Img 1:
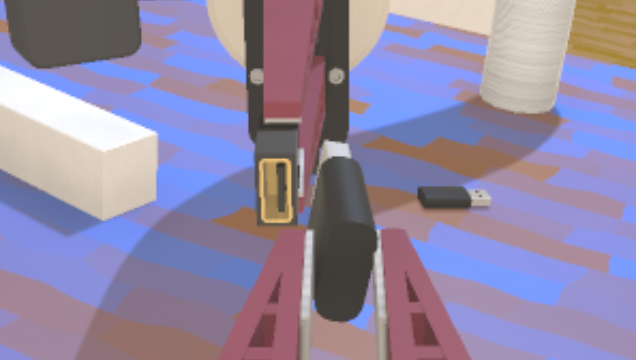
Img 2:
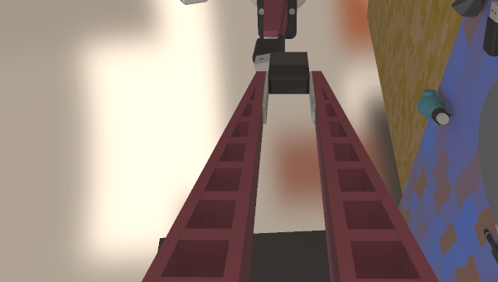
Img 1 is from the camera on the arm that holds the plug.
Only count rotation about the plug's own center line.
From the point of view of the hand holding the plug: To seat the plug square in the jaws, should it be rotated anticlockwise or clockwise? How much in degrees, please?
anticlockwise, 11.9 degrees
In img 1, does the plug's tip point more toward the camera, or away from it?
away
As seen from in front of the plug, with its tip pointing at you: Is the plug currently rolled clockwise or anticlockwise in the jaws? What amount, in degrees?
anticlockwise, 11.9 degrees
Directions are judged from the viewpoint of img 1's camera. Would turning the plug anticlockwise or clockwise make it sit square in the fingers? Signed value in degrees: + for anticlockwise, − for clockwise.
11.9
